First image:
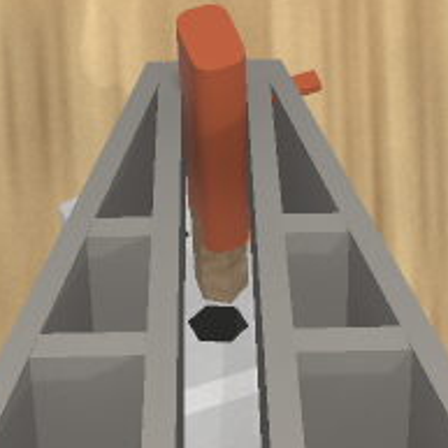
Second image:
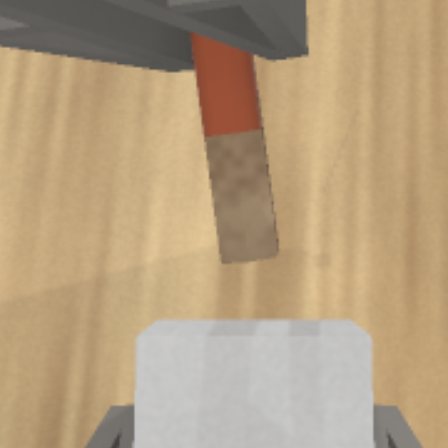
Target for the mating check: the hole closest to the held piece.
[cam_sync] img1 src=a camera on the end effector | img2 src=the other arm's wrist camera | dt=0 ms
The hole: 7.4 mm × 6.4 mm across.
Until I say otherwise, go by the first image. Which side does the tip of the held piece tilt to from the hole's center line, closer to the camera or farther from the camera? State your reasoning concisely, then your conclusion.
If it were straight, the held piece would be seen about 53° from end-on
It's seen about 33° from end-on
Its back end leans 53 - 33 = 20° closer to the camera, so its tip points farther from the camera
Answer: farther
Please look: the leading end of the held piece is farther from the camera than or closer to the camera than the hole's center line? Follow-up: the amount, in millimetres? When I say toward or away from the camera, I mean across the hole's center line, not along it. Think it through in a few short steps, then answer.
The first image: tip at (221, 282), hole at (218, 323)
The second image: tip at (250, 258), hole at (250, 334)
Let g be the gap along the axis, d the offset away from the first image's camera, and s the offset to the right in the first image
s ≈ 0.6 mm
In the first image it looks 4.5 mm out along the axis: 0.78 g + 0.63 d = 4.5
In the second image it looks 7.1 mm out along the axis: 0.99 g - 0.14 d + 0.05 s = 7.1
Solving: g = 6.9 mm, d = -1.4 mm
Answer: closer, 1.4 mm
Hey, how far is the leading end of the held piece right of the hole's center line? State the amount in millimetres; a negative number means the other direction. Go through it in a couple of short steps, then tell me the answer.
Tip at (221, 282), hole at (218, 323)
Gap along the axis ≈ 7.0 mm
Pushed straight in, it lands at (223, 331)
Its miss has a component of 4.7 px right
Scale that way ≈ 8.44 px/mm
Offset = 4.7 / 8.44 = 0.6 mm
Answer: 0.6
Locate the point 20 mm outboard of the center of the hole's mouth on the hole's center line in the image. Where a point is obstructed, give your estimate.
(213, 178)
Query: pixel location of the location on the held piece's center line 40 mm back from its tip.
(210, 47)
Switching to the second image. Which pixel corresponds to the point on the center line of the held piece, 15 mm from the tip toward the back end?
(229, 102)
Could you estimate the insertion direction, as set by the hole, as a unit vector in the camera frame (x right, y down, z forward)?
[0.00, 0.95, -0.30]
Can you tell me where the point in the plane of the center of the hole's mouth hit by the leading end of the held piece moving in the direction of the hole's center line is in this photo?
(250, 331)
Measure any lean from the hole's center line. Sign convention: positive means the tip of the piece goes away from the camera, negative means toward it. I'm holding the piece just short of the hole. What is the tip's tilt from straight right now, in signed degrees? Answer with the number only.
18
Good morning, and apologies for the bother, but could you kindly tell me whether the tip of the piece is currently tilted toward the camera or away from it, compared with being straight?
Away
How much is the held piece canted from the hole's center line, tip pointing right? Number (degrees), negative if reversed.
8
